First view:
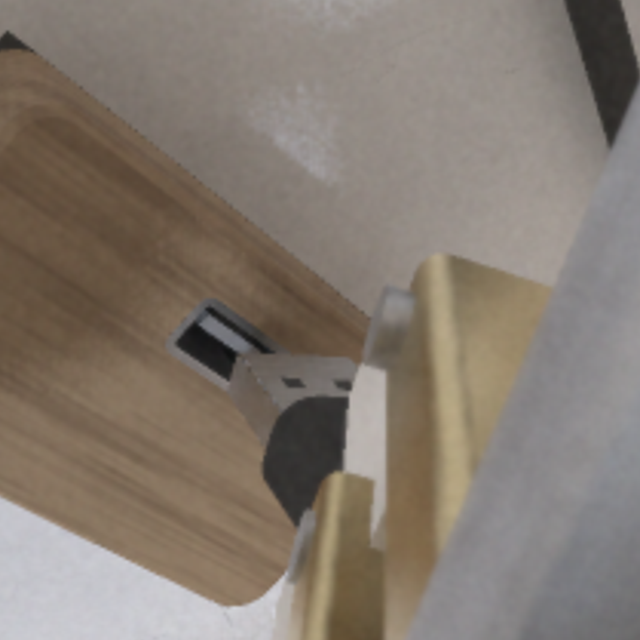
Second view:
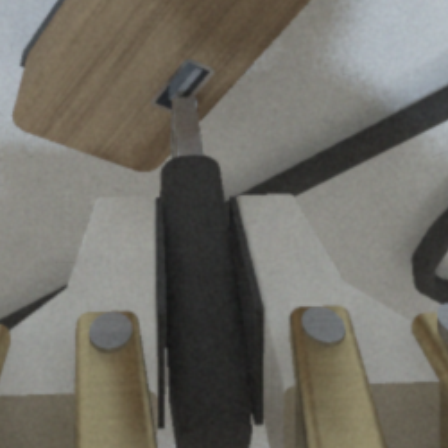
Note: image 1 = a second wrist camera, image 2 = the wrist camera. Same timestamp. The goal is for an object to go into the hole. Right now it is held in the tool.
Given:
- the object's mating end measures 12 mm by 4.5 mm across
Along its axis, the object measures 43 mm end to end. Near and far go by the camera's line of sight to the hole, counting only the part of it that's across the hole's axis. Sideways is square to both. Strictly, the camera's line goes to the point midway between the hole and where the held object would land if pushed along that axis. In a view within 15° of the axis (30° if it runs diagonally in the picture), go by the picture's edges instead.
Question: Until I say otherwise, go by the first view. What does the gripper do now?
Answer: Tilt the object's tail end 3° away from the camera, pivoting on its tip. Roll it 30° clockwise, as seen from its tail end. Move the object 3.1 mm left and 2.8 mm towards the camera. Then push it straight in.
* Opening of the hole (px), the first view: (234, 355)
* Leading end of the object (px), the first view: (288, 374)
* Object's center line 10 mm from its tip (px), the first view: (331, 430)
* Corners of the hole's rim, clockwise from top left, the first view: (208, 304), (293, 365), (259, 402), (172, 344)
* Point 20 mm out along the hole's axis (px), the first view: (320, 479)
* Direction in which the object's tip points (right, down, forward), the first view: [-0.45, -0.59, 0.67]
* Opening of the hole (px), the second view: (181, 87)
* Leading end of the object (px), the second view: (183, 119)
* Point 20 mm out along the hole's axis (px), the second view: (187, 195)
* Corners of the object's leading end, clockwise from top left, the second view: (172, 97), (196, 96), (193, 140), (170, 142)
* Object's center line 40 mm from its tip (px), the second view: (211, 411)
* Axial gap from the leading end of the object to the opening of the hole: 3.7 mm
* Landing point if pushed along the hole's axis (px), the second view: (182, 102)
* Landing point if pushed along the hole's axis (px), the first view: (274, 354)
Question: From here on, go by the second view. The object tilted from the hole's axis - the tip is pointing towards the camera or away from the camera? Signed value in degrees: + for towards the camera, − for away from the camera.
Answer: -1
